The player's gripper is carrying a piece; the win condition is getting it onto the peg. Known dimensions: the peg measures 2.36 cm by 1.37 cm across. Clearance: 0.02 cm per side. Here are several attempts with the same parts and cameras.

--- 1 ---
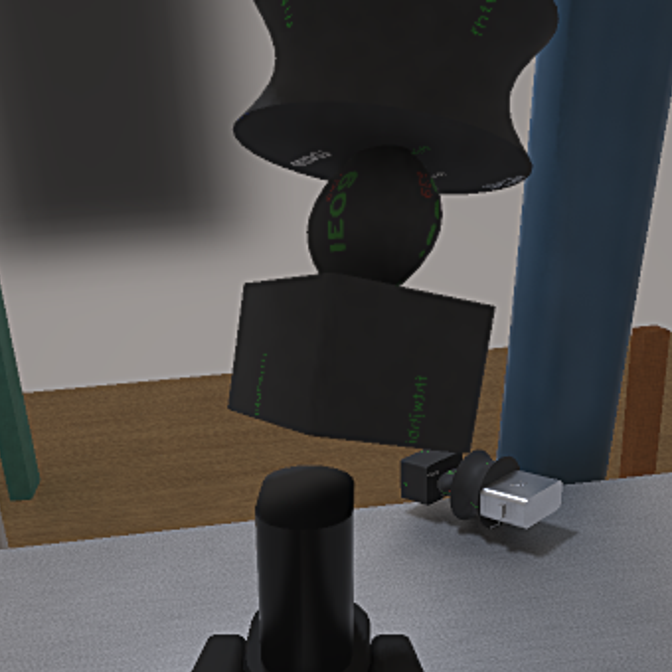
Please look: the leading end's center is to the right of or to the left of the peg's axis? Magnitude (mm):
right, 4.7 mm

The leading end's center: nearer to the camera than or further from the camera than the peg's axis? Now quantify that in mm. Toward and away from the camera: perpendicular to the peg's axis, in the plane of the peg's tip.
further, 1.1 mm

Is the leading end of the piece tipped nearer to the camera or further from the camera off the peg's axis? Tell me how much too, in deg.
nearer, 15.0°
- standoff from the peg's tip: 9.4 mm

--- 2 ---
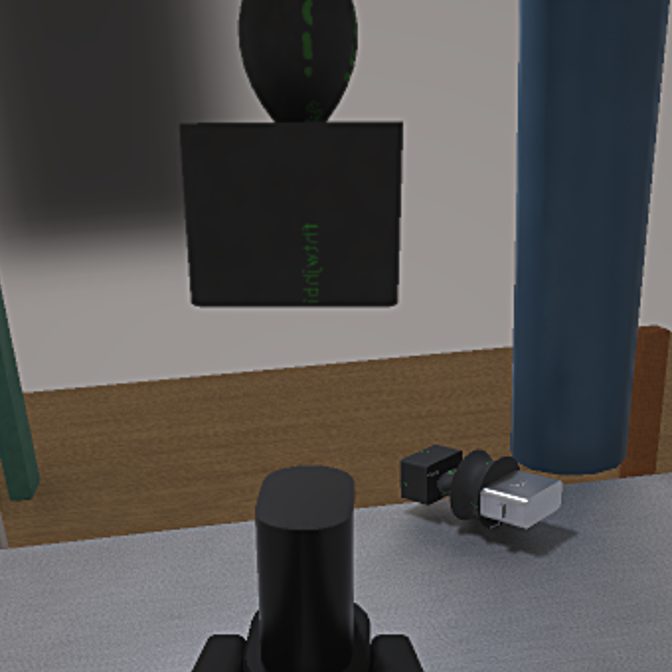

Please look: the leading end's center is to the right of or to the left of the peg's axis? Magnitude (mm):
0.0 mm

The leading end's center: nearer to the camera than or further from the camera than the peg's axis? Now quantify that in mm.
0.0 mm

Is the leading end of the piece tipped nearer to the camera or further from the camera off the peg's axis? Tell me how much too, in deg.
0.0°
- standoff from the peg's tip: 29.8 mm

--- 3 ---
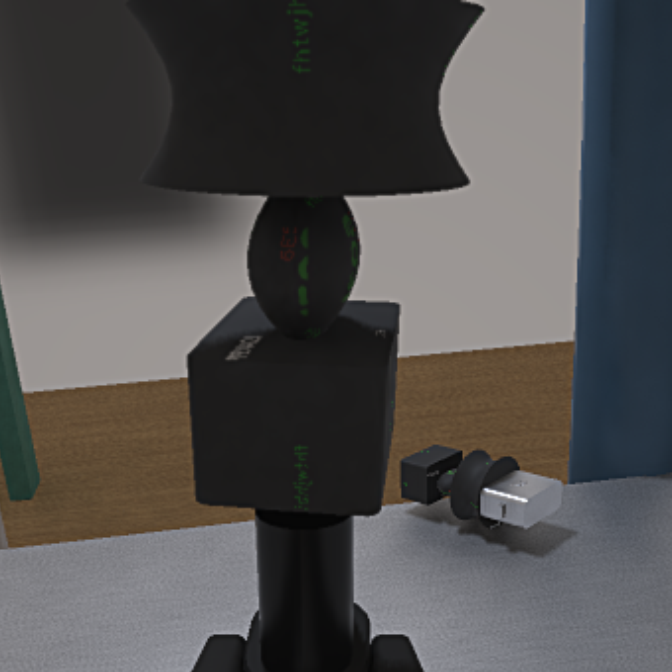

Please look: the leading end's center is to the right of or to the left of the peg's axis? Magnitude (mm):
left, 0.1 mm

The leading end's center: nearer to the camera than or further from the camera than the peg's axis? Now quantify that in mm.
nearer, 0.1 mm

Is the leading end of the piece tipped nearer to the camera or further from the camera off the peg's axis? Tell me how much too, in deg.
further, 2.6°
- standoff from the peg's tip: 5.5 mm

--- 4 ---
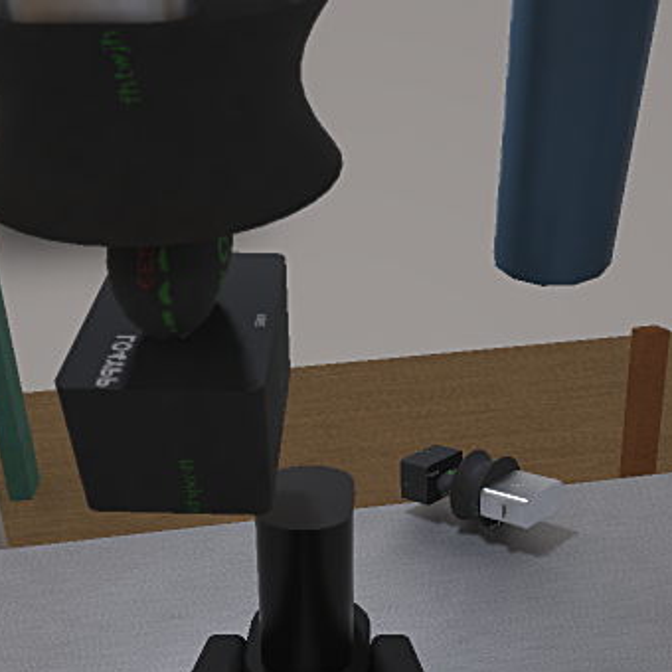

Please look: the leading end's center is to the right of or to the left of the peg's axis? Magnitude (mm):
left, 14.8 mm

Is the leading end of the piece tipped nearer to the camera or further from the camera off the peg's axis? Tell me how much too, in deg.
further, 18.6°
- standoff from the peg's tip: 9.5 mm

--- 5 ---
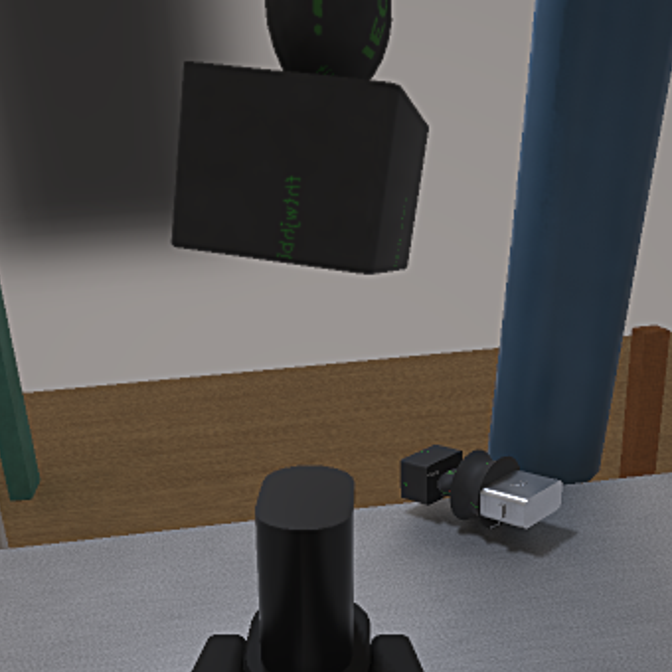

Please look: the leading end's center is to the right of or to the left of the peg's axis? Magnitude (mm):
0.0 mm

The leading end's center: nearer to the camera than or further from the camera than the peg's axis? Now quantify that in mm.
0.0 mm

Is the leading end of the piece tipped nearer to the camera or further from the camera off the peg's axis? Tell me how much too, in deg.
nearer, 5.1°
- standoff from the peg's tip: 32.9 mm

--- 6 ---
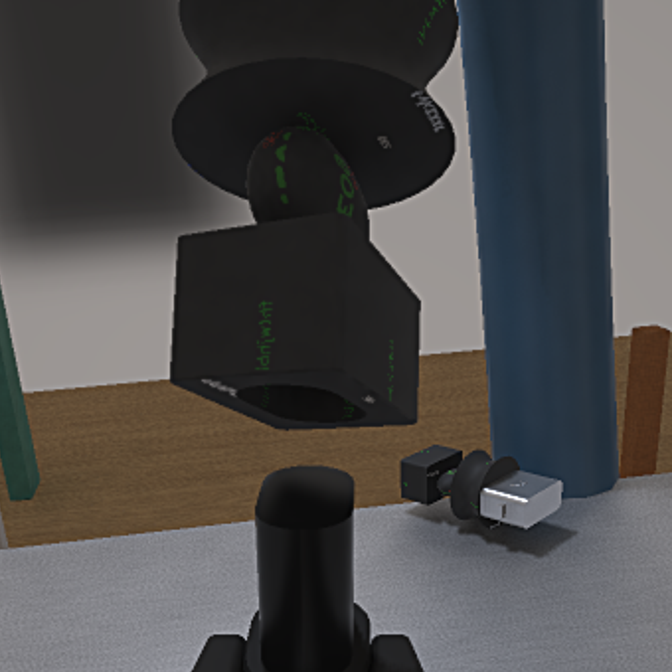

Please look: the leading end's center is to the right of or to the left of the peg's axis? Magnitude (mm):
left, 0.1 mm

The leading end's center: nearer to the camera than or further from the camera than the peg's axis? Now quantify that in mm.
0.0 mm

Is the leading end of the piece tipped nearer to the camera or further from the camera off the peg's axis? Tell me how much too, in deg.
nearer, 29.4°
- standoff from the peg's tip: 13.4 mm

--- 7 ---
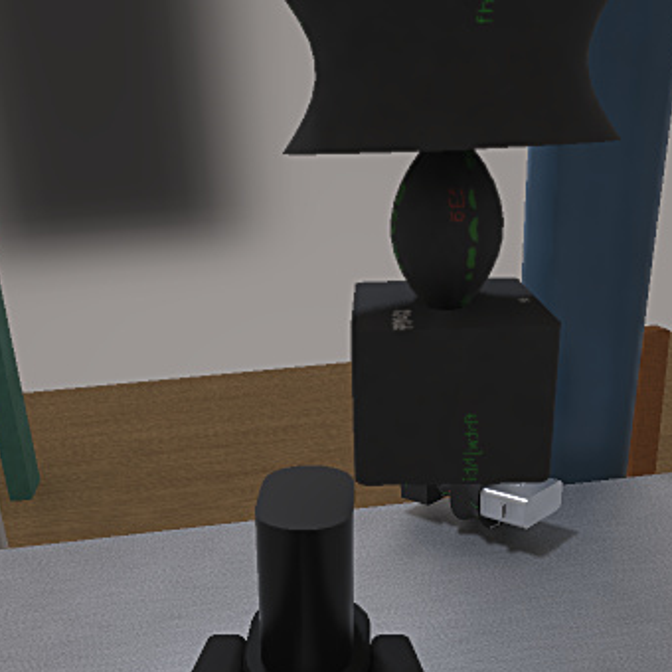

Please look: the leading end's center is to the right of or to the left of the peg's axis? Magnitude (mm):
right, 18.9 mm

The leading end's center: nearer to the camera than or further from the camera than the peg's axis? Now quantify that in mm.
nearer, 0.2 mm

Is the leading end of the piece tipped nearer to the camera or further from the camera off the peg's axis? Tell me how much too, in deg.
further, 0.4°
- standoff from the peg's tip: 8.9 mm

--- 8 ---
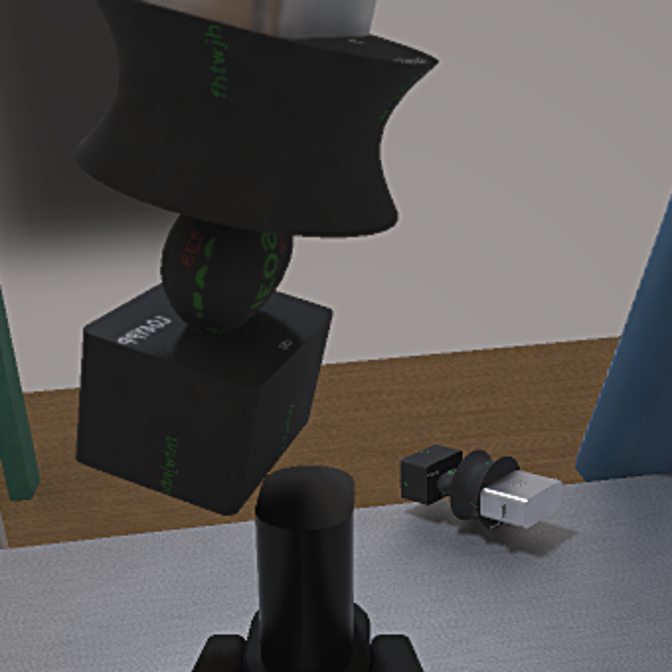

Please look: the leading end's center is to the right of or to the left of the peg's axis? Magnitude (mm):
left, 14.7 mm

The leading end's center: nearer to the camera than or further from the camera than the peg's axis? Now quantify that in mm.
further, 7.3 mm

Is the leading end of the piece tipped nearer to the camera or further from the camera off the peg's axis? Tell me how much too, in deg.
further, 10.9°
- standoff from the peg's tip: 6.7 mm
